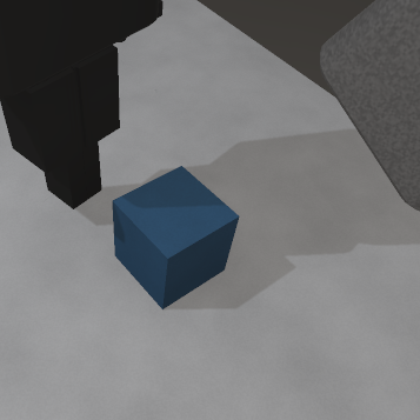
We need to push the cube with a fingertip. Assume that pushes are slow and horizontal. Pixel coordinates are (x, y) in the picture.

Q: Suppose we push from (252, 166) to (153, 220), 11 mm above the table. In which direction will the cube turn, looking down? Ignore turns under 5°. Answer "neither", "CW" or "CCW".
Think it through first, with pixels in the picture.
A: In the picture, it goes mostly left.
The center of mass is at (172, 237). Projected to the push's height, it's at (171, 246).
The push's line passes above the center of mass.
Pushing left, above the center of mass, turns it counterclockwise.
Answer: CCW
